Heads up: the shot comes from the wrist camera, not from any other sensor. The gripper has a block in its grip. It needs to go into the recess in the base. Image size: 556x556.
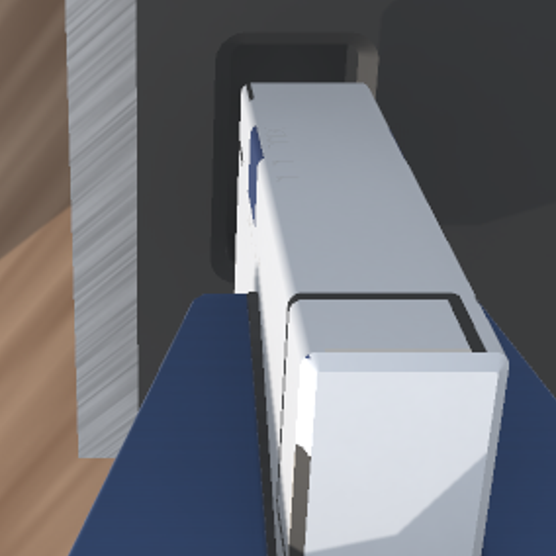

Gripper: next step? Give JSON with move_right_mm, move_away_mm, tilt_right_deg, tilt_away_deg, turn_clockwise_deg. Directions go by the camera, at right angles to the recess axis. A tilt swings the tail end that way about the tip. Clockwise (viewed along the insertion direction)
{"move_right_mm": 0.2, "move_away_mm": -0.3, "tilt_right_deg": 0, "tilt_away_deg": 0, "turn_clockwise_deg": 0}
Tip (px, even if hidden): [298, 195]
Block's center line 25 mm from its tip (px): [328, 303]
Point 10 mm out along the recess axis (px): [300, 198]
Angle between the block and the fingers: 27°
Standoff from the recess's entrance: 8.6 mm
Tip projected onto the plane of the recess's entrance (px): [290, 166]
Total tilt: 0°
